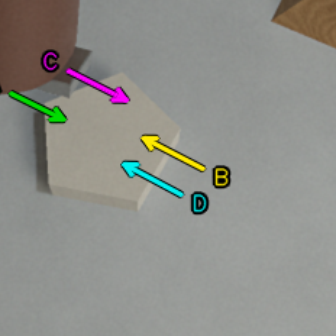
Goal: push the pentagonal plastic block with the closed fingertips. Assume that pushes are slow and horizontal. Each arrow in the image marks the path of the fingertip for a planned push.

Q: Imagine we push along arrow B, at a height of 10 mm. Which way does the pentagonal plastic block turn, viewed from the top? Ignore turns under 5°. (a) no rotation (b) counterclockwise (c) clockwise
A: b
